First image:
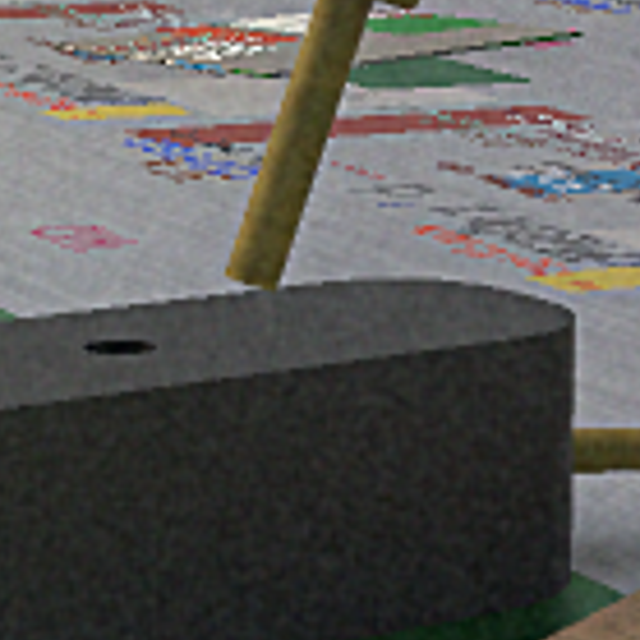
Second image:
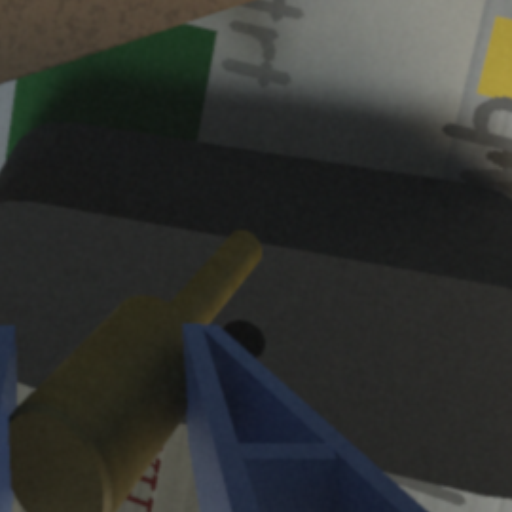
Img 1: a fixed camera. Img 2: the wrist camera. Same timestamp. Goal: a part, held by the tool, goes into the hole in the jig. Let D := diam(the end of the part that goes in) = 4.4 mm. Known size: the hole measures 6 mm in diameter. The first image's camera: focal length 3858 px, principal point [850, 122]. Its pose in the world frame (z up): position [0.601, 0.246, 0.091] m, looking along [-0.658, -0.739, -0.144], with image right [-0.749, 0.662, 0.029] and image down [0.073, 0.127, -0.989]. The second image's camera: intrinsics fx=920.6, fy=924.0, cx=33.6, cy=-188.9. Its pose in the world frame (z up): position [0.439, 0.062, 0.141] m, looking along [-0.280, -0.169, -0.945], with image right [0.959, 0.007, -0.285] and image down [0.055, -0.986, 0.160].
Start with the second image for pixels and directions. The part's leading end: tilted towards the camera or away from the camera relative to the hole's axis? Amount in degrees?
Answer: away, 6 deg
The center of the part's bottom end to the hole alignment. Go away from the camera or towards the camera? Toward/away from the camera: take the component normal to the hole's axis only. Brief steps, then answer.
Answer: The second image: leading end at [245, 247], hole at [243, 340]
The first image: leading end at [250, 283], hole at [120, 347]
Let g be the gap along the axis, d the offset away from the second image's camera, and s the offset to the right in the second image
s ≈ -1.0 mm
In the second image it looks -10.1 mm out along the axis: 0.62 g + 0.78 d = -10.1
In the first image it looks 5.0 mm out along the axis: 0.98 g + 0.18 d - 0.1 s = 5.0
Solving: g = 8.6 mm, d = -19.8 mm
Answer: away
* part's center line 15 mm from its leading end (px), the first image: [310, 104]
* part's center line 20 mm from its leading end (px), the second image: [177, 326]
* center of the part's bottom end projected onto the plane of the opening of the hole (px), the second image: [249, 208]
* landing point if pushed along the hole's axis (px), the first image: [249, 389]
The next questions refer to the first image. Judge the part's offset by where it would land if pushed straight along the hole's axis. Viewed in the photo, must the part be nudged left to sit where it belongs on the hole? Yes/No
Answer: Yes
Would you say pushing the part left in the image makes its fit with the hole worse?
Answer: No
